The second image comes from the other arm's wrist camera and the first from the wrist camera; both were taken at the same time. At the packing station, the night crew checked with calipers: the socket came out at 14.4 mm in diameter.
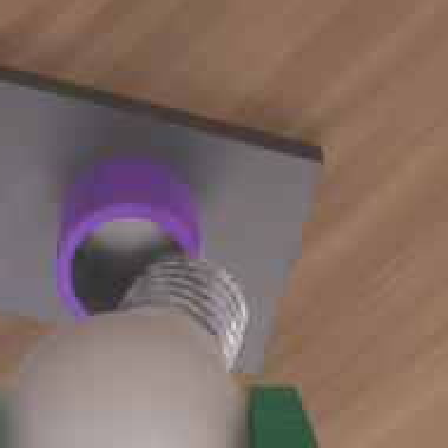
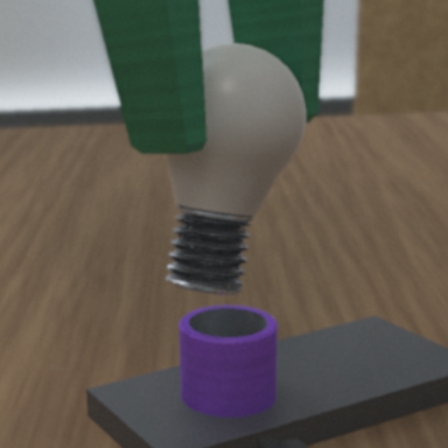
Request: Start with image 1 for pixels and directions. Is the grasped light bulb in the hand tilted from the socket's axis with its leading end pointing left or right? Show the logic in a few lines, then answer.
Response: Leading end at (189, 306)
20 mm back along its center line: (146, 394)
If it were straight, that would be at (197, 395)
The difference has a component of 50.7 px left
At about 9.66 px/mm, that's 50.7 / 9.66 = 5.2 mm
Its rear end leans asin(5.2 / 20) = 15° that way, so its leading end points right
Final answer: right
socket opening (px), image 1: (129, 273)
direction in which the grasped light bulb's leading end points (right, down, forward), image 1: [0.29, -0.22, 0.93]
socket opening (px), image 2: (227, 322)
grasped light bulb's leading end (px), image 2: (203, 286)
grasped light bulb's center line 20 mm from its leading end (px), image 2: (221, 175)
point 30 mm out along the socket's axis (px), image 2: (227, 163)
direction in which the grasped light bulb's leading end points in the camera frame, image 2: [-0.13, 0.98, 0.16]
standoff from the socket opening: 8.9 mm
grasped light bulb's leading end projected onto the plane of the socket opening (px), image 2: (203, 333)
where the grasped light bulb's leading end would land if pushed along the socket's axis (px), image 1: (186, 272)
